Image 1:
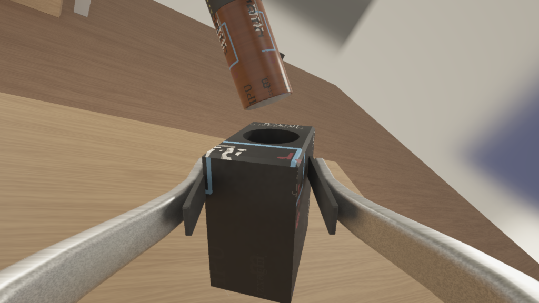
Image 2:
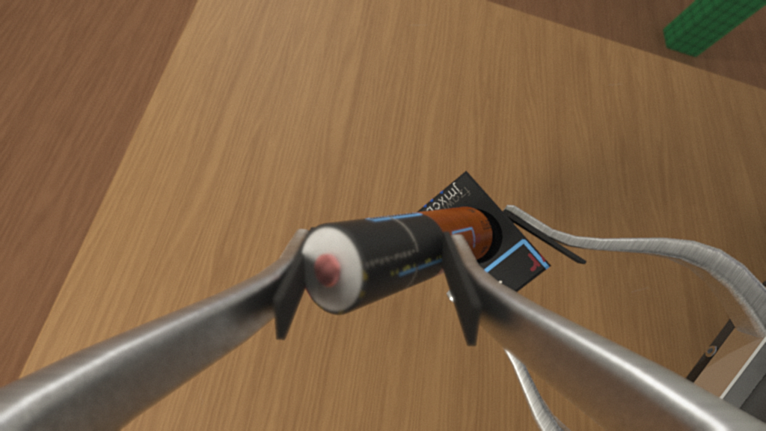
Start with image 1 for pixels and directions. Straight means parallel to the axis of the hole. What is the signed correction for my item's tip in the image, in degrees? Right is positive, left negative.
-20.3°

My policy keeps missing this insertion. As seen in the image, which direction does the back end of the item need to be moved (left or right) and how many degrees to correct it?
Right, 20.3 degrees

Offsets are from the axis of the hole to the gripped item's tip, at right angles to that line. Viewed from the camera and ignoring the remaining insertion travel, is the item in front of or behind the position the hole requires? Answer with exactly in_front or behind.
behind

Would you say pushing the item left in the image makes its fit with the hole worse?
Yes

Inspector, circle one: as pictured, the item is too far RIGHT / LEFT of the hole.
Left

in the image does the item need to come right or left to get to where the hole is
right

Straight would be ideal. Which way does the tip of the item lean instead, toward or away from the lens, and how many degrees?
Toward the lens, 14.6°

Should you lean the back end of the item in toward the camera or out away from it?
toward

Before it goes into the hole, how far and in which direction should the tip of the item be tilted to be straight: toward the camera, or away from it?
14.6° away from the camera
